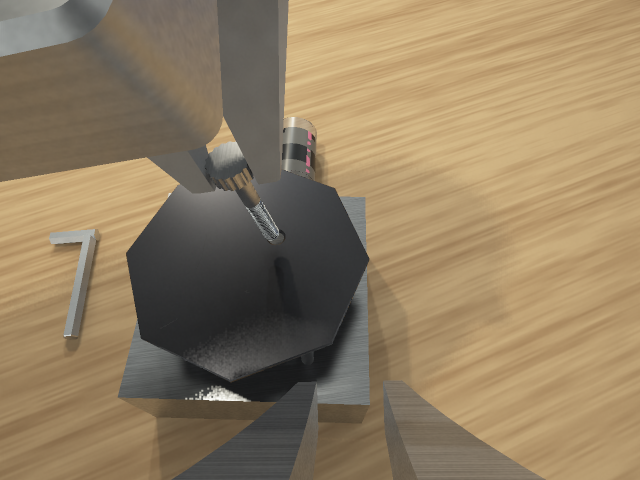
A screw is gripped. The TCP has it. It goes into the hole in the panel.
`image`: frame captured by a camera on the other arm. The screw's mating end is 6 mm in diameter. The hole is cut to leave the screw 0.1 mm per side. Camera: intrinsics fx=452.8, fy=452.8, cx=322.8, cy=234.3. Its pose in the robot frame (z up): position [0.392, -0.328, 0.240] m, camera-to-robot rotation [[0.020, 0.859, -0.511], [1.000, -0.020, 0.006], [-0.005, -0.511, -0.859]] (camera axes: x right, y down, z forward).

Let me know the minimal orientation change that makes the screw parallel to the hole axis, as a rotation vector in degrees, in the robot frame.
[-11, -1, 0]
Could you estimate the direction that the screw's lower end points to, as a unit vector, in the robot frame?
[-0.02, 0.19, -0.98]
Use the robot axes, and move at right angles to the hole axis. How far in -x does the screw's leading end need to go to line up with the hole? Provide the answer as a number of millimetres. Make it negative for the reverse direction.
3.4
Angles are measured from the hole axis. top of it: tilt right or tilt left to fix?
right
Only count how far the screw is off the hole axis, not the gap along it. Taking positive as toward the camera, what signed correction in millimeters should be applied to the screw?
-3.1 mm
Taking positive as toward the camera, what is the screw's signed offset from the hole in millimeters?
+3.1 mm
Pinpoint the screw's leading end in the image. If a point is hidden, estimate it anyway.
x=271, y=234
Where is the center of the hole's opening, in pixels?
x=276, y=236
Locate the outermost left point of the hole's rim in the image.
x=268, y=238
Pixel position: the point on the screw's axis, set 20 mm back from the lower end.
x=255, y=206
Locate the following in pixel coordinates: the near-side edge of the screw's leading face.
x=273, y=240
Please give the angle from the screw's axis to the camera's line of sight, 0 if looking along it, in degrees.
34
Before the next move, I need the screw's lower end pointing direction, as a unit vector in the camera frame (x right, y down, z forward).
[0.19, 0.48, 0.85]
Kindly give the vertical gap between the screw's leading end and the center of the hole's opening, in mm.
7.7
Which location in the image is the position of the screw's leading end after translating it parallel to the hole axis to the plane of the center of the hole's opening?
x=273, y=244
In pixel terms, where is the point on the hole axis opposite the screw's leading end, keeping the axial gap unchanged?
x=274, y=226
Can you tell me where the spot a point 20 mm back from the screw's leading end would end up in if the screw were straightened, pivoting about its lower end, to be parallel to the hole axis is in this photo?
x=265, y=204
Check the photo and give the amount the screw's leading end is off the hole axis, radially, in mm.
3.4
